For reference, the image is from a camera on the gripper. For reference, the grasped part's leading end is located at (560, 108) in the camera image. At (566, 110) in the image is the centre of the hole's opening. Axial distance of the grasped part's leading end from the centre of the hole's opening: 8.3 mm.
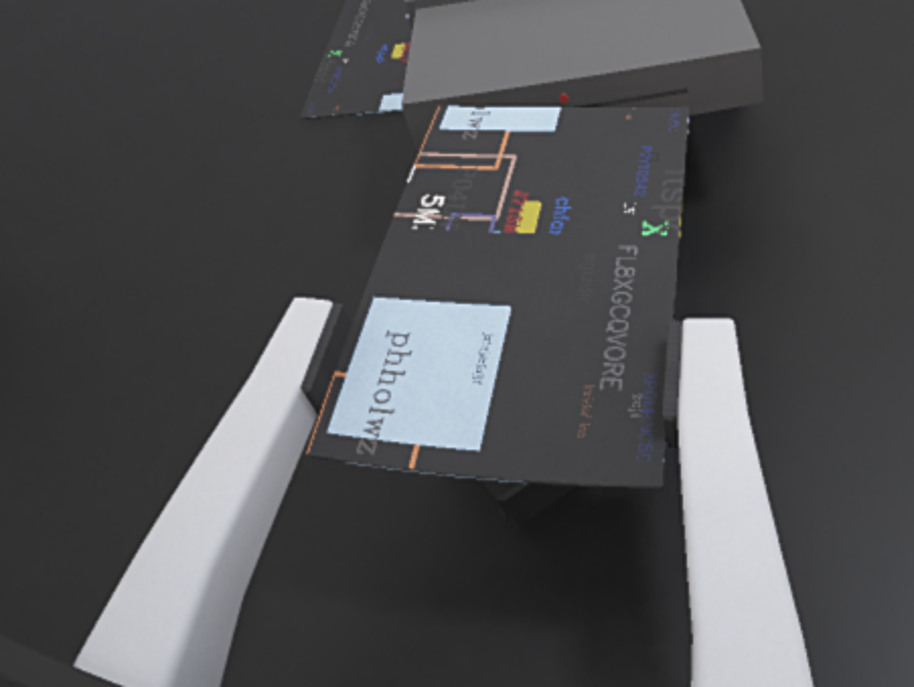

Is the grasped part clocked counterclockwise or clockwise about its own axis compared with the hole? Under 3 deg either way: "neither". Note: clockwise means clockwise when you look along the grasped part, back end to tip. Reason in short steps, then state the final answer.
Across its tip, its midline runs from (445, 107) to (682, 107)
Matched to the hole, that would run from (445, 109) to (682, 105)
So it's rolled about 1° clockwise
Final answer: neither

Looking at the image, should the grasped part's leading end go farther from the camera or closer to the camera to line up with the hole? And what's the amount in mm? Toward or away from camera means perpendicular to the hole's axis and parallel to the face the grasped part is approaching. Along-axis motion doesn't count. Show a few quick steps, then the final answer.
Tip at (560, 108), hole at (566, 110)
Gap along the axis ≈ 8.3 mm
Pushed straight in, it lands at (558, 85)
Its miss has a component of 25.2 px closer to the camera
Scale that way ≈ 3.69 px/mm
Offset = 25.2 / 3.69 = 6.8 mm
Final answer: Farther, 6.8 mm

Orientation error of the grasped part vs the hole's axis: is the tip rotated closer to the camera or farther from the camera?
Closer

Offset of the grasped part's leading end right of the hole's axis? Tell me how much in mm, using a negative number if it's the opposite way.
-1.2

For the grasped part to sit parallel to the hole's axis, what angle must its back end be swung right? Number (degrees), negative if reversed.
13

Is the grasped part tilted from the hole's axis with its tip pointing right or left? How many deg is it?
Right, 13 deg

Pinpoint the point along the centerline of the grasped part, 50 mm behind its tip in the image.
(515, 293)

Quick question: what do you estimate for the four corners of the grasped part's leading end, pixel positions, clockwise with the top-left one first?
(444, 106), (682, 106), (682, 109), (445, 109)

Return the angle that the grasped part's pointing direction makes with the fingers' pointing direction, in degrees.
0 deg

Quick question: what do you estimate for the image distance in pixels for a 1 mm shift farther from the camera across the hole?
3.6

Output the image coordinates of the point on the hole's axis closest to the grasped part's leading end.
(568, 133)
